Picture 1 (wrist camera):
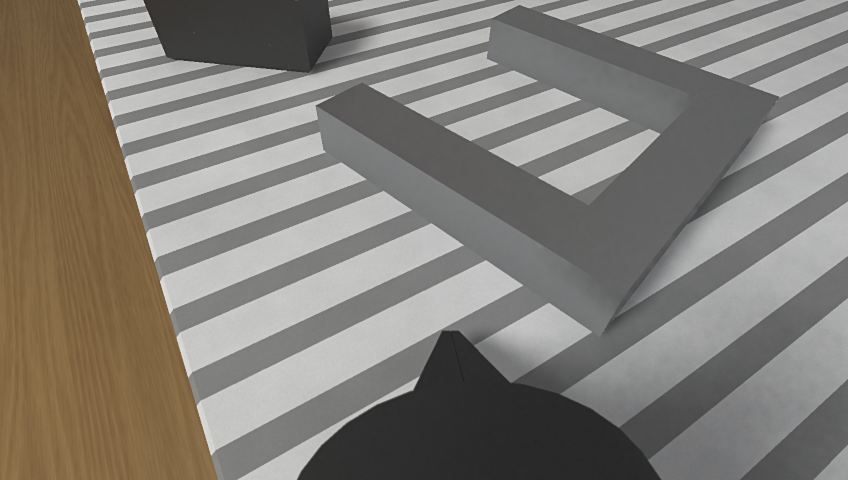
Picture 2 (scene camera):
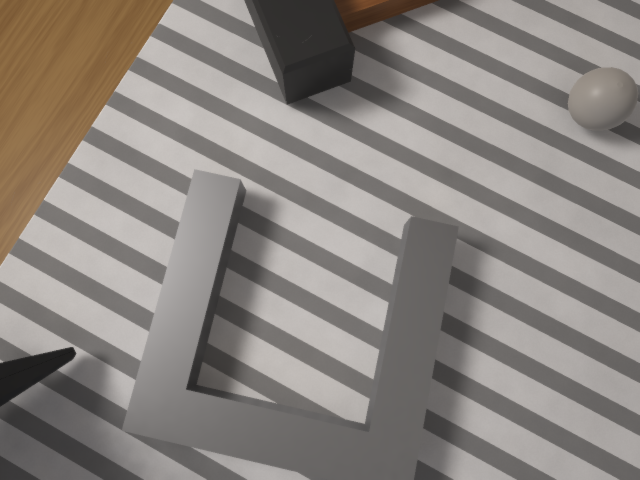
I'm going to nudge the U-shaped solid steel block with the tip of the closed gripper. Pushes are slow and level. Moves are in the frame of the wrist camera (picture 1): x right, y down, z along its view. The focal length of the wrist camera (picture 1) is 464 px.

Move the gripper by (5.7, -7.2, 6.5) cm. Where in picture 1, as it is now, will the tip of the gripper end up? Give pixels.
(562, 164)

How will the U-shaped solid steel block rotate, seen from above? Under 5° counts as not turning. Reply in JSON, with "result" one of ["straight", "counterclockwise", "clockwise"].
{"result": "straight"}
